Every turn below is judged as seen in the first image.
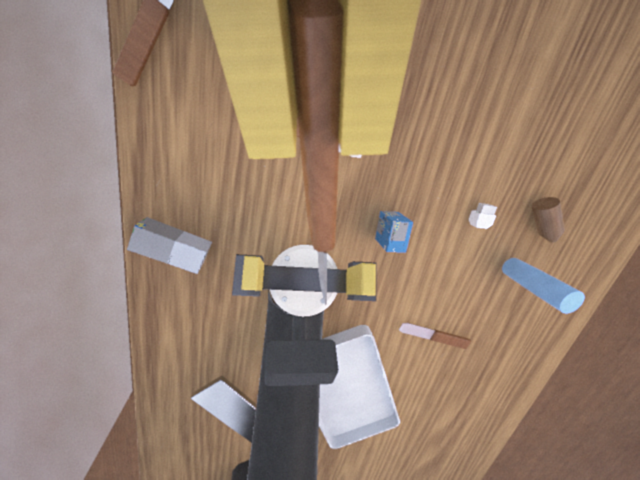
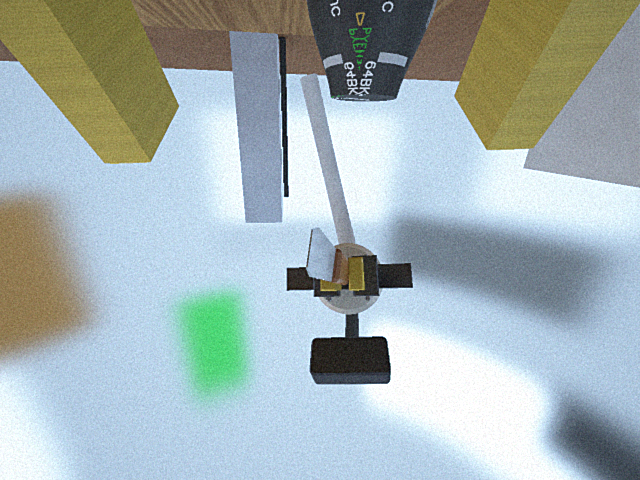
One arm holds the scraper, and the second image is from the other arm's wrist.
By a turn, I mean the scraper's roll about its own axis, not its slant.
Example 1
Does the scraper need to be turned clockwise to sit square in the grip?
yes
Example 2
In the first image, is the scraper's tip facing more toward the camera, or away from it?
away
